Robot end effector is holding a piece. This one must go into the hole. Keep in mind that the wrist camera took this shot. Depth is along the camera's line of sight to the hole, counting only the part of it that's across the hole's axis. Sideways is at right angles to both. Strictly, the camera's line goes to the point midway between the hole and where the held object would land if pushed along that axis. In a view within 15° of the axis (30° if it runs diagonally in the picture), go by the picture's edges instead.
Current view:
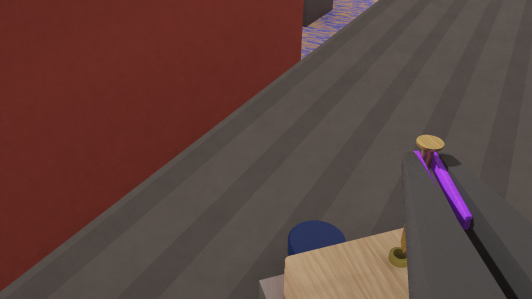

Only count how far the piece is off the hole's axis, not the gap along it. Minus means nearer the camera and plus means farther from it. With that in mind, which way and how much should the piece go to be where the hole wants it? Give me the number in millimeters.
+3 mm
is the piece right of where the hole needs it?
yes
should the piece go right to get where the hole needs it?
no
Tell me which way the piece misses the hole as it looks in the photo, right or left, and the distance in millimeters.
Right, 1 millimeter
